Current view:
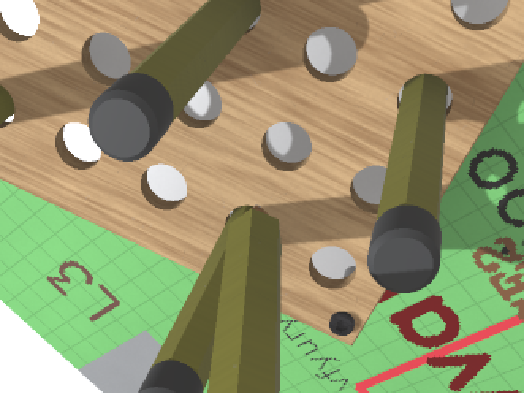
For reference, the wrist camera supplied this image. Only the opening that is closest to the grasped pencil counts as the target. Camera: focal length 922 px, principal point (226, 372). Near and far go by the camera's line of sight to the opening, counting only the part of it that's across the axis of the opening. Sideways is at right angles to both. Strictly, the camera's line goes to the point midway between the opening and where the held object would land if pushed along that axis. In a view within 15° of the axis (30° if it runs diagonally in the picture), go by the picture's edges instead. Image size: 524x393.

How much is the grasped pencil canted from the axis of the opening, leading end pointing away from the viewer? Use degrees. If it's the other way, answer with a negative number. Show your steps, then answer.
If it were straight, the grasped pencil would be seen about 26° from end-on
It's seen about 23° from end-on
Its tail end leans 26 - 23 = 3° toward the viewer, so its leading end points away from the viewer
Final answer: 3

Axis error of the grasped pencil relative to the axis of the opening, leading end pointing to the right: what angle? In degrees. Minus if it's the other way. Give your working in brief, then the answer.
Leading end at (257, 207)
50 mm back along its center line: (248, 333)
If it were straight, that would be at (198, 332)
The difference has a component of 45.7 px to the right
At about 6.34 px/mm, that's 45.7 / 6.34 = 7.2 mm
Its tail end leans asin(7.2 / 50) = 8° that way, so its leading end points to the left
Final answer: -8

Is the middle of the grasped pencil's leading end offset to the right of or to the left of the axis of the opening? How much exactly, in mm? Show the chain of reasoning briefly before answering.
Leading end at (257, 207), opening at (286, 146)
Gap along the axis ≈ 36.4 mm
Pushed straight in, it lands at (286, 145)
Its miss has a component of 0.7 px to the left
Scale that way ≈ 4.27 px/mm
Offset = 0.7 / 4.27 = 0.2 mm
Final answer: left, 0.2 mm

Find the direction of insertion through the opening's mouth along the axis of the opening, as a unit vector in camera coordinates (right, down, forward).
[0.21, -0.54, 0.81]

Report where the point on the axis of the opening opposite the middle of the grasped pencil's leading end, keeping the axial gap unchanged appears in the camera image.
(257, 208)
